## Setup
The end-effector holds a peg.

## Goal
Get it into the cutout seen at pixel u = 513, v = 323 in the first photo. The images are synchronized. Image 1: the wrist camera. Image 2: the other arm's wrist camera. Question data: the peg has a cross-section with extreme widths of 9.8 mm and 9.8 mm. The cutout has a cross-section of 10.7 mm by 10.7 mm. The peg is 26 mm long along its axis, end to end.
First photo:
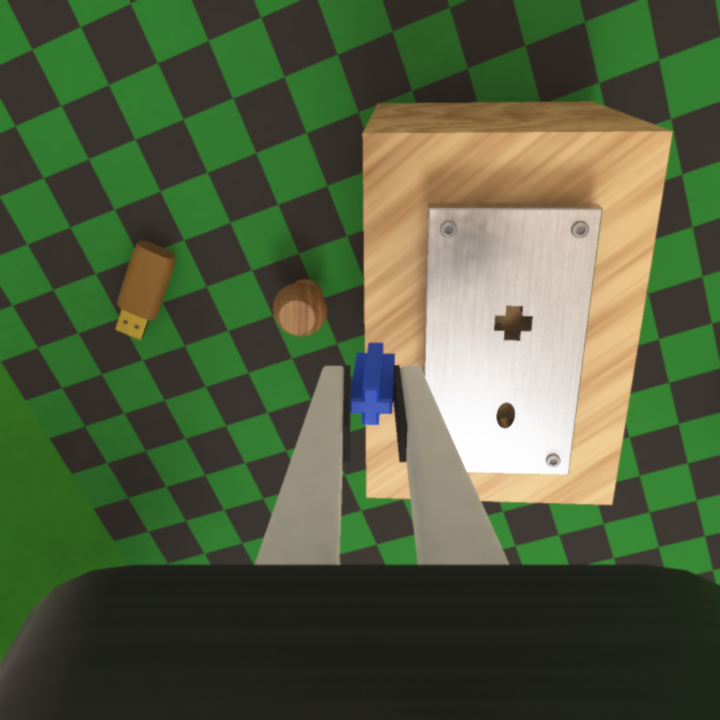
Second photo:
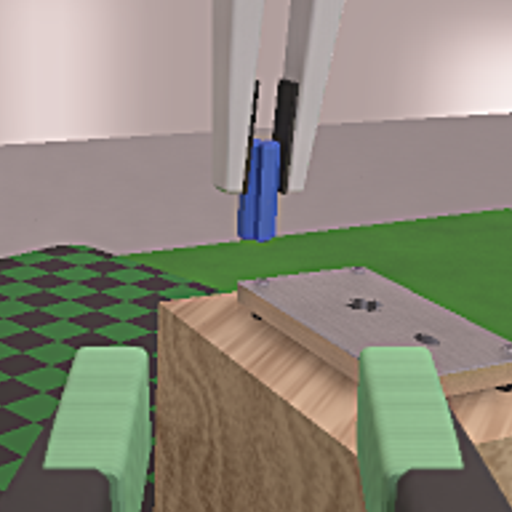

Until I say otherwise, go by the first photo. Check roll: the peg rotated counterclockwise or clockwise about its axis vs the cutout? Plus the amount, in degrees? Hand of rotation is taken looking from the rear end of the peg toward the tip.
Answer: 1 degree clockwise
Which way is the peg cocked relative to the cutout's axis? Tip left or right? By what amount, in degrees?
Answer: 0 degrees
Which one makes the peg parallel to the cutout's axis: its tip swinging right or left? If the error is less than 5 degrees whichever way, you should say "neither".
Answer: neither
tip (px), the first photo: (375, 358)
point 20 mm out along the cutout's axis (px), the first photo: (523, 351)
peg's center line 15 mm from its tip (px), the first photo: (373, 384)
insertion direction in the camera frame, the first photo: [0.07, -0.42, 0.91]
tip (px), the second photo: (256, 237)
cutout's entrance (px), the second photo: (365, 304)
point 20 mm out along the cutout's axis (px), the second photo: (370, 239)
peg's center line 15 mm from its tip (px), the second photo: (258, 183)
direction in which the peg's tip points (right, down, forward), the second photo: [-0.05, 0.96, 0.29]
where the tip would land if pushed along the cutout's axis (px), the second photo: (252, 322)
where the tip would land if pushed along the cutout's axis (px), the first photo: (379, 324)
